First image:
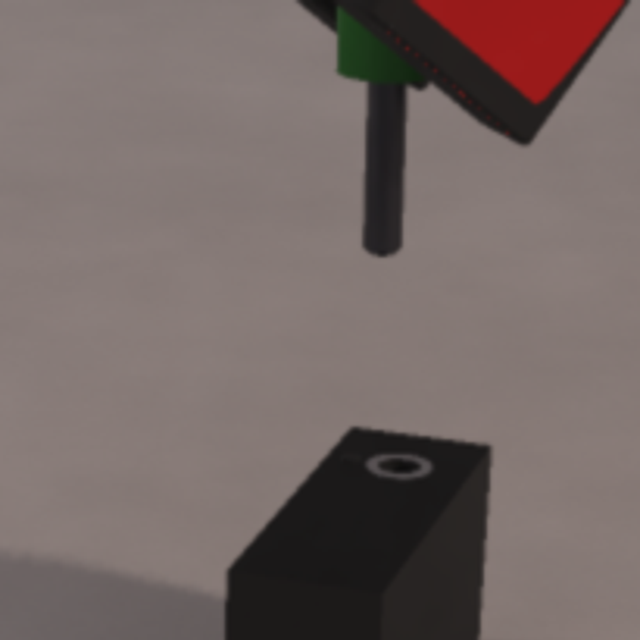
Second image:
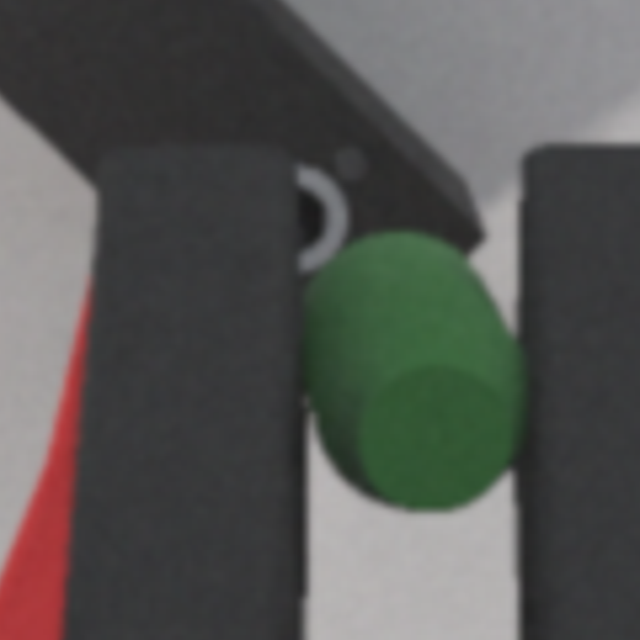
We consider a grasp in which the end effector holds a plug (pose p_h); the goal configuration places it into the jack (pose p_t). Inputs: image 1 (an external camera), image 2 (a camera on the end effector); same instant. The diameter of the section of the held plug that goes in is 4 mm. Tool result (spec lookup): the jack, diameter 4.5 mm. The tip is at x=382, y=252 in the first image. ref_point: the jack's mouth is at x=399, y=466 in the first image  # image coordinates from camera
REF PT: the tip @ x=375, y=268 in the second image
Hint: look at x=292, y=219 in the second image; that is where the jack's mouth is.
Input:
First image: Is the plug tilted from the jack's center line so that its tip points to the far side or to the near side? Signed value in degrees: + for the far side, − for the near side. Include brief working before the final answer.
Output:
If it were straight, the plug would be seen about 73° from end-on
It's seen about 74° from end-on
Its tail end leans 74 - 73 = 1° to the far side, so its tip points to the near side
Final answer: -1

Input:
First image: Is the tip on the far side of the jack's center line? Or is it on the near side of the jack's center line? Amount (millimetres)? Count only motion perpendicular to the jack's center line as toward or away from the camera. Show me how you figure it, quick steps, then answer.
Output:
Tip at x=382, y=252, jack at x=399, y=466
Gap along the axis ≈ 21.2 mm
Pushed straight in, it lands at x=372, y=452
Its miss has a component of 12.3 px to the far side
Scale that way ≈ 3.49 px/mm
Offset = 12.3 / 3.49 = 3.5 mm
Final answer: 3.5 mm to the far side
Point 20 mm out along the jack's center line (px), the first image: x=409, y=275
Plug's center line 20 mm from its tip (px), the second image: x=400, y=338
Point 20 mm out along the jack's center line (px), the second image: x=295, y=276
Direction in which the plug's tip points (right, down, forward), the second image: [-0.07, -0.15, 0.99]
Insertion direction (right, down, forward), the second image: [-0.04, -0.15, 0.99]
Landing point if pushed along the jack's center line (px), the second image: x=364, y=209

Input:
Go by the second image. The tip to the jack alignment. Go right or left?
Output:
Left
